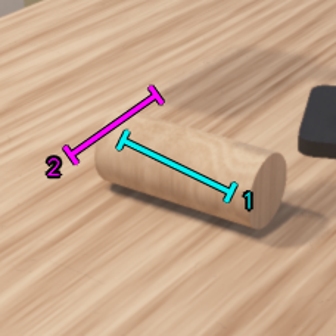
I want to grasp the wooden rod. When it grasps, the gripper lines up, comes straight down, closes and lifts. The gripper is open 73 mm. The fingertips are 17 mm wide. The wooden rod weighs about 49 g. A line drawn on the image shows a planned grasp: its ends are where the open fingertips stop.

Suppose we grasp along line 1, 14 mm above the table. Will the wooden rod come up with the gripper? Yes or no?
No
